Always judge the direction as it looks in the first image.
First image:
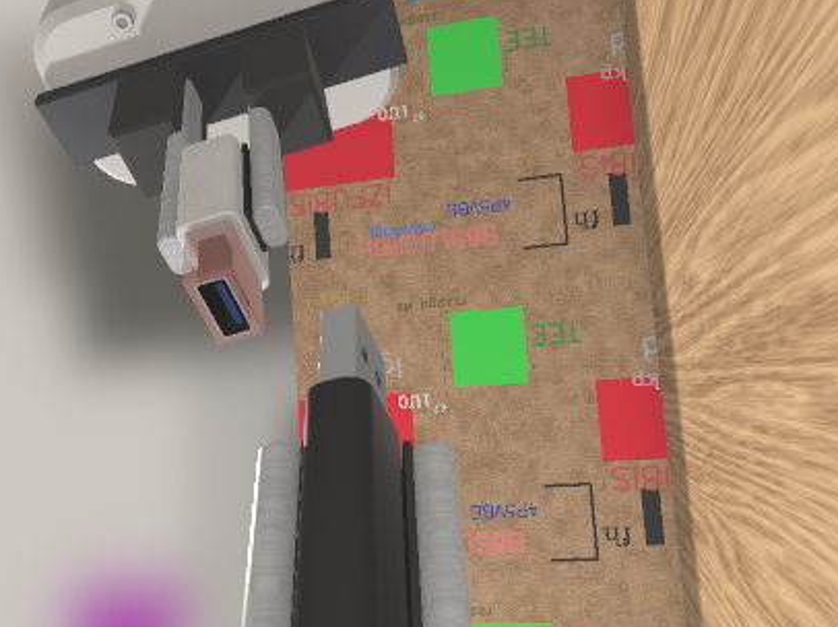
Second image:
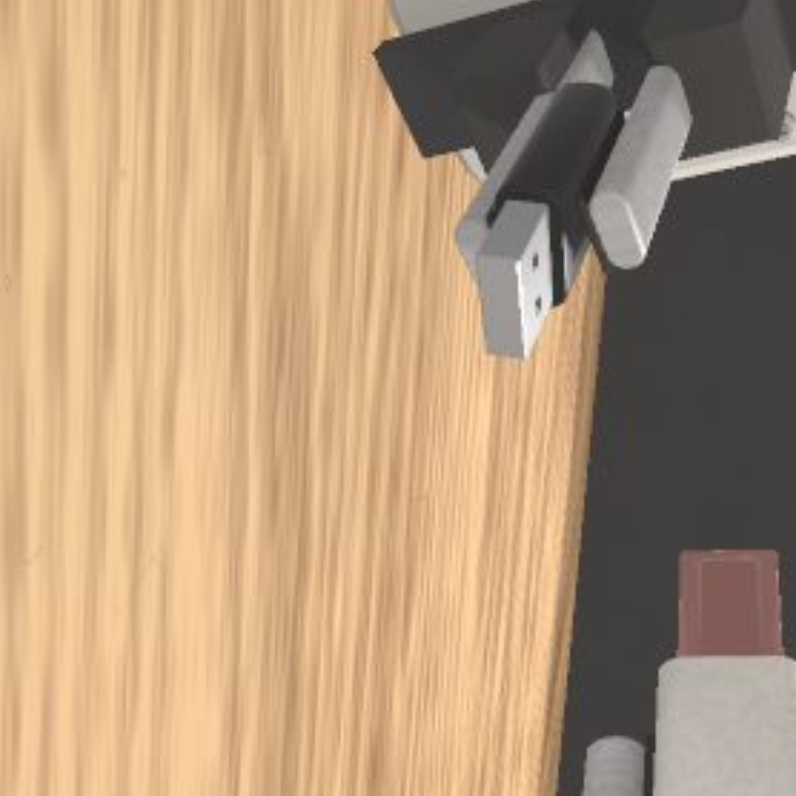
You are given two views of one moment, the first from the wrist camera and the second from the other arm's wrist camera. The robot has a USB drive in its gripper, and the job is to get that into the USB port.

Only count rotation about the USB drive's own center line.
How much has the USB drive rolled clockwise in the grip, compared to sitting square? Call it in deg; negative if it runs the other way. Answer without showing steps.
-19
